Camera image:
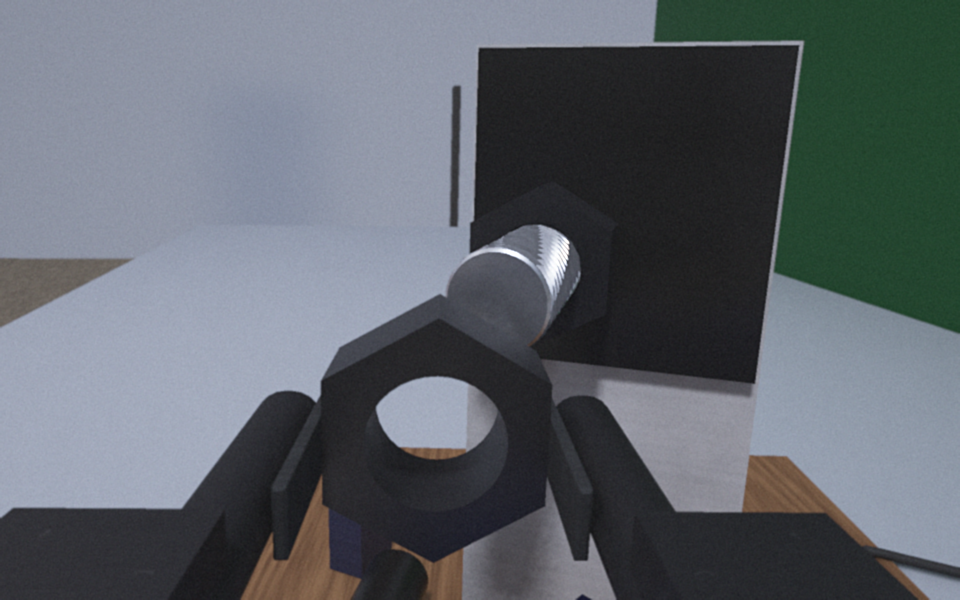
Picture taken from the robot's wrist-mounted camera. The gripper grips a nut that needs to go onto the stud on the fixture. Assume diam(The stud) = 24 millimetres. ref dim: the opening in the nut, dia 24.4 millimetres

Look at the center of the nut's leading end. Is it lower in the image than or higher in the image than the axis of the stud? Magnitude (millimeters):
lower, 17.8 mm
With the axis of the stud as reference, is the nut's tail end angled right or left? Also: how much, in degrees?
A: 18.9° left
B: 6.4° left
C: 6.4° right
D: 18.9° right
D
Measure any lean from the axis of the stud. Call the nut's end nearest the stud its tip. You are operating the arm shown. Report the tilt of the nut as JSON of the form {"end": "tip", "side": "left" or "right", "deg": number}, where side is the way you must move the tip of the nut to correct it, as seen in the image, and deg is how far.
{"end": "tip", "side": "right", "deg": 18.9}
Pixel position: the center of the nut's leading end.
(437, 402)
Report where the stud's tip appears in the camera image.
(496, 303)
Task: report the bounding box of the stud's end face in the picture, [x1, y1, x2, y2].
[447, 251, 547, 353]
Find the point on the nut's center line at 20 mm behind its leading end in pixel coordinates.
(436, 444)
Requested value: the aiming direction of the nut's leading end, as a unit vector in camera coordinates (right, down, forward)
[-0.05, -0.20, 0.98]
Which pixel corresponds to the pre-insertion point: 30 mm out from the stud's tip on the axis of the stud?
(450, 342)
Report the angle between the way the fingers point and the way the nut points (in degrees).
0.0°
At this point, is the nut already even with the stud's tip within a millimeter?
no
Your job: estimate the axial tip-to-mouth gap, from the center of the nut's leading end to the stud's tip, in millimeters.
13.5 mm
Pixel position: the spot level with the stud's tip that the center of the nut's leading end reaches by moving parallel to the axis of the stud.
(458, 380)
